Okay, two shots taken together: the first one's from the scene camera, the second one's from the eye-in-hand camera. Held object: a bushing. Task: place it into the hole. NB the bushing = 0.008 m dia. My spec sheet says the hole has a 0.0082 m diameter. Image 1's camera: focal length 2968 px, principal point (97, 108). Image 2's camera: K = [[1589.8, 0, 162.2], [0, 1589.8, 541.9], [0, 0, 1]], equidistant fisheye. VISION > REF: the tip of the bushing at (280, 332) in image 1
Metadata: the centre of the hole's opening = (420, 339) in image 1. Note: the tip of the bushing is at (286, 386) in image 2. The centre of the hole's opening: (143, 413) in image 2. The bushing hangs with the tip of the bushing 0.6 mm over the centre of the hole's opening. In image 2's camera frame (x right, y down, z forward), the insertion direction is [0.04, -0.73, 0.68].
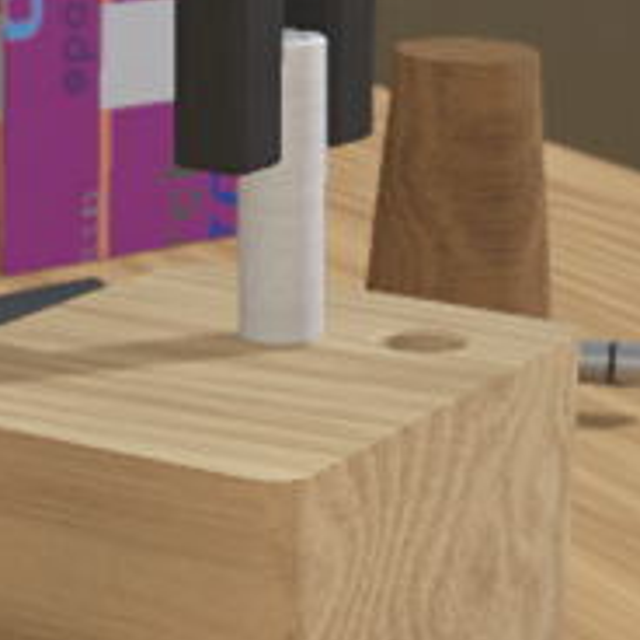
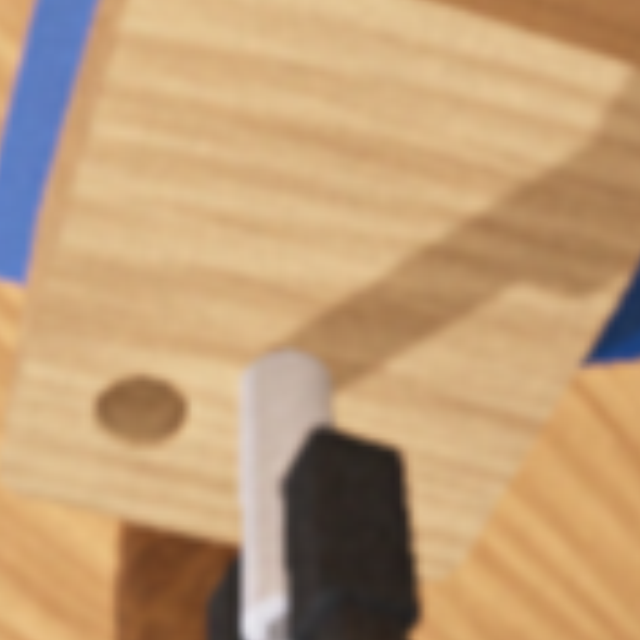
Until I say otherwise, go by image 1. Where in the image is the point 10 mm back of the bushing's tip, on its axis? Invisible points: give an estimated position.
(280, 228)
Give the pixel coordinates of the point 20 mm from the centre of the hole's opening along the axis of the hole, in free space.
(427, 130)
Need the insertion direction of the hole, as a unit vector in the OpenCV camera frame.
[-0.01, 0.98, 0.19]
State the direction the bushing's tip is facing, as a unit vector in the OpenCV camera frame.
[0.01, 0.98, 0.19]
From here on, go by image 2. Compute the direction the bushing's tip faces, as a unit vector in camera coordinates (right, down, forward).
[0.02, -0.72, 0.69]
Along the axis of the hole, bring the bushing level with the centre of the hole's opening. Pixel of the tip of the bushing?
(286, 381)
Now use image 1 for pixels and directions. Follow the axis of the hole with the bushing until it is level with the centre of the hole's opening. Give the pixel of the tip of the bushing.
(280, 338)
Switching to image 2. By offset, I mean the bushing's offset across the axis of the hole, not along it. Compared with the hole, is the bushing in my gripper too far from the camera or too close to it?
It's too close to the camera.
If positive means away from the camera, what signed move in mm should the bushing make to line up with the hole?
+4.3 mm
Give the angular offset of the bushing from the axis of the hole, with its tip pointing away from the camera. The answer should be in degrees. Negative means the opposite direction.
1
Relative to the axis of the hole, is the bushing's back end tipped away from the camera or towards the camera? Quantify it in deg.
towards, 1 degree
